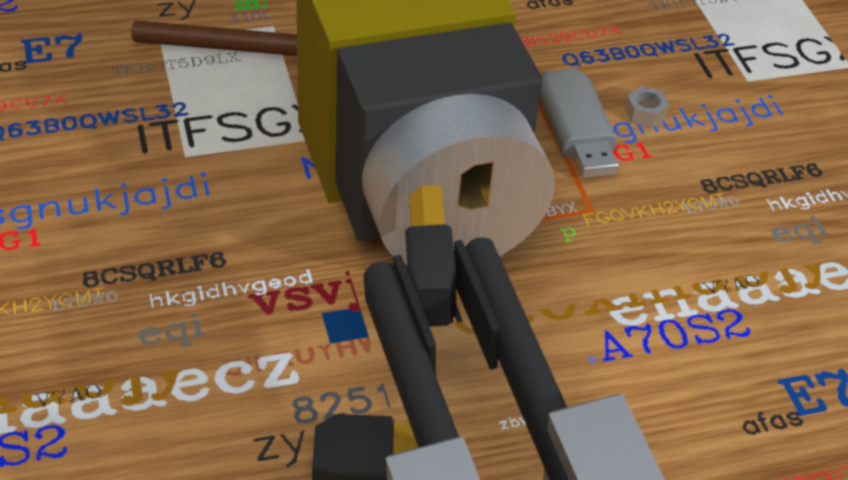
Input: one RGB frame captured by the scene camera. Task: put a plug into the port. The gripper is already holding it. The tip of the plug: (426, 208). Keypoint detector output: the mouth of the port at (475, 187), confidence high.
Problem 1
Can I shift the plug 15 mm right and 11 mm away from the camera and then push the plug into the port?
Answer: Not yet. Tilt the plug's back end 12° right and 9° away from the camera, pivoting on its tip. Twist it 5° clockwise, as seen from its back end. Then make that move, and slide it straight in.
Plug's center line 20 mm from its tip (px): (429, 258)
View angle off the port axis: 48°
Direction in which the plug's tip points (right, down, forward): [-0.05, -0.67, 0.74]
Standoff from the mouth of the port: 9 mm
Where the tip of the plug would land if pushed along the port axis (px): (416, 186)
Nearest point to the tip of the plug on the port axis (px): (485, 209)
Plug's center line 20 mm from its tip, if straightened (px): (448, 259)
